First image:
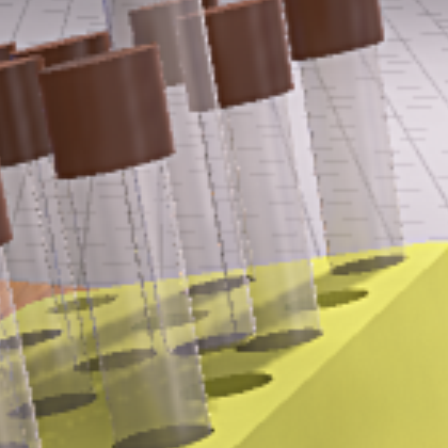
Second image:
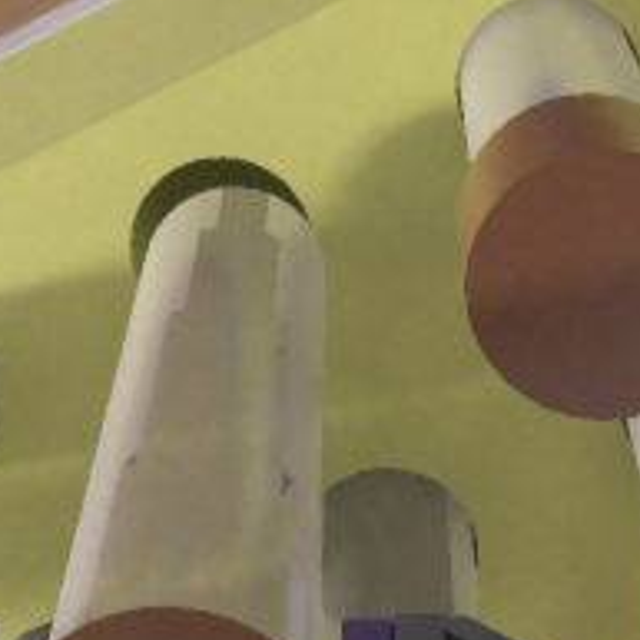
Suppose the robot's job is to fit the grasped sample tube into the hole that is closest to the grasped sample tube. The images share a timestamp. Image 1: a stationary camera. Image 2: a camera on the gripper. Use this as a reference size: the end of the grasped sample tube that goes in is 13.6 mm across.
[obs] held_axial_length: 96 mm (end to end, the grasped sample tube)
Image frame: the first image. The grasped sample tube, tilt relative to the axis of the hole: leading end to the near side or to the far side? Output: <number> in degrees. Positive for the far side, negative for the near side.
1
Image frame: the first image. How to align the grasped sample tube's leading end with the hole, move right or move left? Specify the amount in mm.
right, 1.0 mm
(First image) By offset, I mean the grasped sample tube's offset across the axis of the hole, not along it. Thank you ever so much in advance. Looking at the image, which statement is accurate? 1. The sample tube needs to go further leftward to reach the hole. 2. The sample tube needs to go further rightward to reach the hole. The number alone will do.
2
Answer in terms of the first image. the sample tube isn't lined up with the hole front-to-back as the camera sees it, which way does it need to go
back, away from the camera
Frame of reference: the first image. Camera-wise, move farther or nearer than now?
Farther
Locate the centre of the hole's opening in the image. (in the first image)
x=224, y=386
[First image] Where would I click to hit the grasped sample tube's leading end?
x=211, y=344
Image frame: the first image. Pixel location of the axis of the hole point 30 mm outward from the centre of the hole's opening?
x=192, y=190
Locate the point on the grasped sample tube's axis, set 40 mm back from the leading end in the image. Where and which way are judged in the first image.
x=164, y=77
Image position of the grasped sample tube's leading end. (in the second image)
x=235, y=270
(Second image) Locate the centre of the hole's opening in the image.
x=221, y=245
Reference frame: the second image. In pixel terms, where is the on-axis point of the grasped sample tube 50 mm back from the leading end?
x=202, y=517
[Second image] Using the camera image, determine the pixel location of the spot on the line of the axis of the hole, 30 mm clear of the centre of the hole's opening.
x=196, y=369
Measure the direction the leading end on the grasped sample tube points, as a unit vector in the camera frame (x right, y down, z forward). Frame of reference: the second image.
[0.02, -0.18, 0.98]
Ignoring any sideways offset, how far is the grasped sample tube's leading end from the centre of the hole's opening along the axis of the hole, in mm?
6.9 mm
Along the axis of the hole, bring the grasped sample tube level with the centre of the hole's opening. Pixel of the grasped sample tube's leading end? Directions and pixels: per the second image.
x=240, y=245
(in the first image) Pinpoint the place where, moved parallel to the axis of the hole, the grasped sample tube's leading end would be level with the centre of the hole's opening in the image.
x=218, y=388
